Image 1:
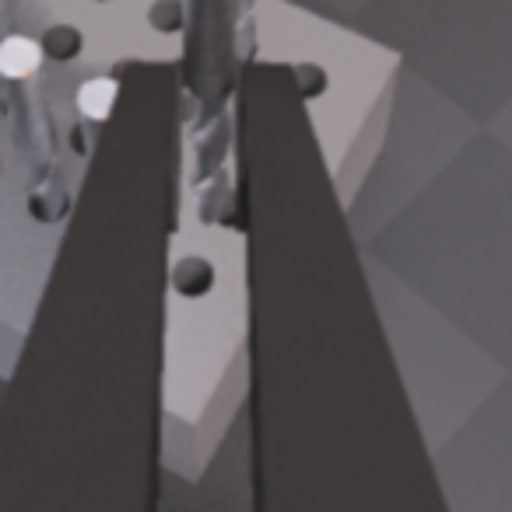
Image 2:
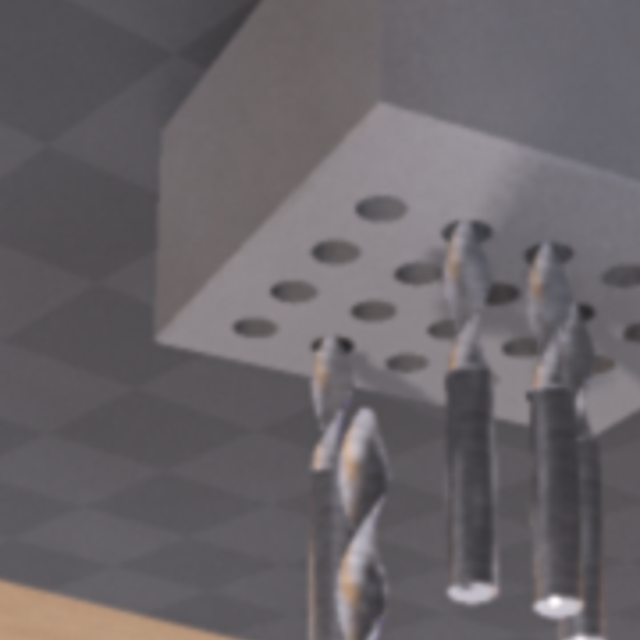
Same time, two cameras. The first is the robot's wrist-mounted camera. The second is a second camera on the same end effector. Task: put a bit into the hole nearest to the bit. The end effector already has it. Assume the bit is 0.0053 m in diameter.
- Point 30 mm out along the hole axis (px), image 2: [381, 466]
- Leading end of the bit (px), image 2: [364, 417]
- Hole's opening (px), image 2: [381, 209]
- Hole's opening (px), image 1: [192, 276]
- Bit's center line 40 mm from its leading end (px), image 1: [209, 35]
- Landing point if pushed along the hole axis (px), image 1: [206, 279]
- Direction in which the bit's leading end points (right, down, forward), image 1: [0.01, 0.50, 0.87]
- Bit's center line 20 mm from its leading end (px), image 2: [362, 601]
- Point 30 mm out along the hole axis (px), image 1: [189, 184]
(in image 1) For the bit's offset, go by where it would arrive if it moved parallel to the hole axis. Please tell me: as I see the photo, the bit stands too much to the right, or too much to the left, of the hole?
Too much to the right
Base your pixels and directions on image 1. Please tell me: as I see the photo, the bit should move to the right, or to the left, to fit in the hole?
To the left
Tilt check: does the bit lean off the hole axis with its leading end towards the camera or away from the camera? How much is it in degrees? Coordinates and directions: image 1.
Towards, 1°
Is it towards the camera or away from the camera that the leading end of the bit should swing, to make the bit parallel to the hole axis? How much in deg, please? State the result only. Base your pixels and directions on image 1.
Away, 1°
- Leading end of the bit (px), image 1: [205, 205]
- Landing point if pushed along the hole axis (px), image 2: [365, 207]
